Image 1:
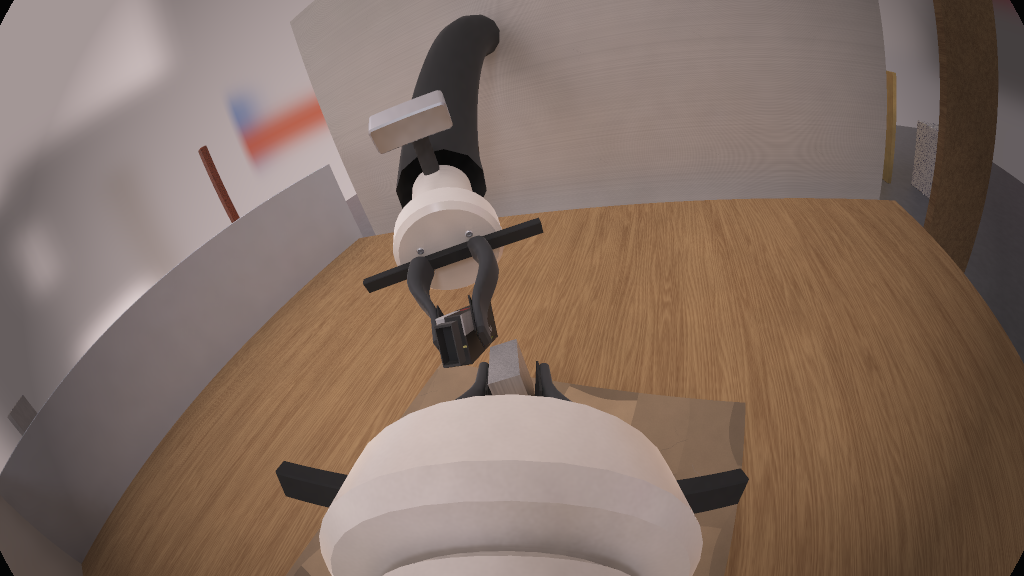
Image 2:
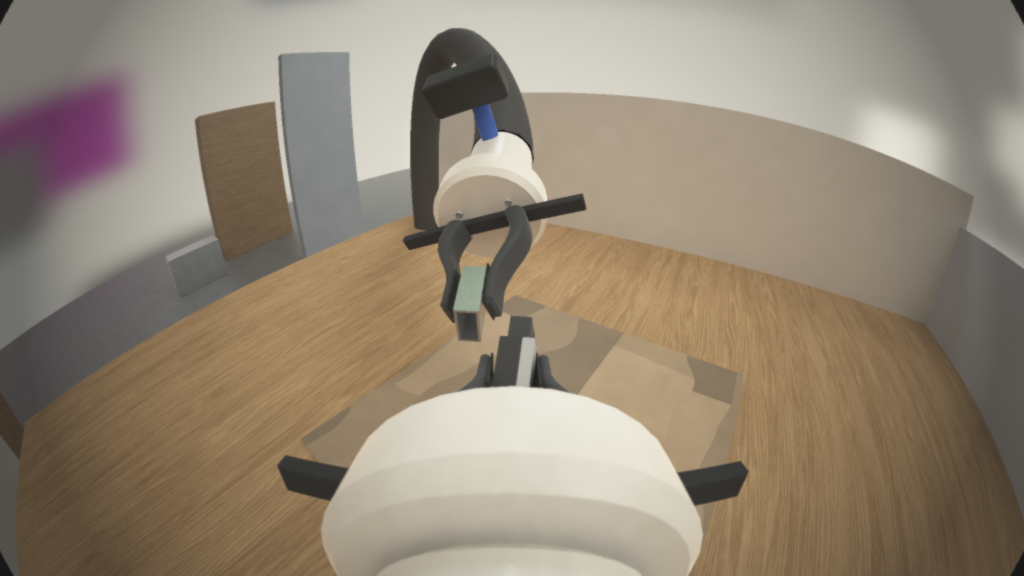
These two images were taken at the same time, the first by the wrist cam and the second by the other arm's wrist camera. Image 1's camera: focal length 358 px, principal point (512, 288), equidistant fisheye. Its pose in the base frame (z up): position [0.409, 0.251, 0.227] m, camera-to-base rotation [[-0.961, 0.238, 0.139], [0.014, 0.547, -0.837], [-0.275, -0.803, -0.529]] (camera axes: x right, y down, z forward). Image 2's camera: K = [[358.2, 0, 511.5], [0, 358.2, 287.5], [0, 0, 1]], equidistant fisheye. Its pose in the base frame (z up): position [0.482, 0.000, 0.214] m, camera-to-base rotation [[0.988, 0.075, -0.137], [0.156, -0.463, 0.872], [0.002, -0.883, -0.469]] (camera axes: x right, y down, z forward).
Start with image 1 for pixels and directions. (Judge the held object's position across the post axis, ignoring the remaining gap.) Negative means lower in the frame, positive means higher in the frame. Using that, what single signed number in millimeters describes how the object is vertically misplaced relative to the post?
-6.8 mm

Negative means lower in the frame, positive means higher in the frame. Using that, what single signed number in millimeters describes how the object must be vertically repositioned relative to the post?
+6.8 mm

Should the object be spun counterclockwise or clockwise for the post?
Clockwise

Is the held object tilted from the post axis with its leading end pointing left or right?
Left

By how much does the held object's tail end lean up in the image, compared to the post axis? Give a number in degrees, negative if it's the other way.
-13

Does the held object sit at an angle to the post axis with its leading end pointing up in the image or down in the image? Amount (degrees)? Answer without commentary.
Up, 13 deg

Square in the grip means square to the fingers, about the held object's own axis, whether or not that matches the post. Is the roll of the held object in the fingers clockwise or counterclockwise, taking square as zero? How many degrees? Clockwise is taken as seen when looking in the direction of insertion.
Counterclockwise, 20 deg

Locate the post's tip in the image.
(447, 346)

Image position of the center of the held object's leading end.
(512, 365)

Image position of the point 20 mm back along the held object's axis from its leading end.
(513, 389)

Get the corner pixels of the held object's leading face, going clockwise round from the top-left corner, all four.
(490, 346), (516, 338), (532, 382), (508, 390)

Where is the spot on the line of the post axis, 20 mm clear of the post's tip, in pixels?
(432, 356)

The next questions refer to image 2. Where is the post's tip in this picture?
(523, 326)

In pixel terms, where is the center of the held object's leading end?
(467, 327)

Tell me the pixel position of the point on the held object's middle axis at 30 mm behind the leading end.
(475, 284)

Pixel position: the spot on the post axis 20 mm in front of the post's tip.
(528, 287)

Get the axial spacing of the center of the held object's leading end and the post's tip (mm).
3.6 mm

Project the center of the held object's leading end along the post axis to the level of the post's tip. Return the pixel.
(466, 333)

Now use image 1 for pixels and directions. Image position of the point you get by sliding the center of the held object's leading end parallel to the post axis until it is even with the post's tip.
(513, 363)

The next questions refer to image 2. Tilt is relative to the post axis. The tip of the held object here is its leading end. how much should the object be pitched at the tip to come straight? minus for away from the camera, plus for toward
-16°

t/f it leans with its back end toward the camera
false

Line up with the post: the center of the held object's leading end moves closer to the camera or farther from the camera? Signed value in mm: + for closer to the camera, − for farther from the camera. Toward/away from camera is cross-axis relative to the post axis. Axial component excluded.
19.5

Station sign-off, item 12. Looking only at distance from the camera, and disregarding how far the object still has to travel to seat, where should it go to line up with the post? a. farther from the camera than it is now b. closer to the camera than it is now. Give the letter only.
b

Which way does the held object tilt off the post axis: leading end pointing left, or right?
Right

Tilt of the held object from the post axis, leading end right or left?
Right
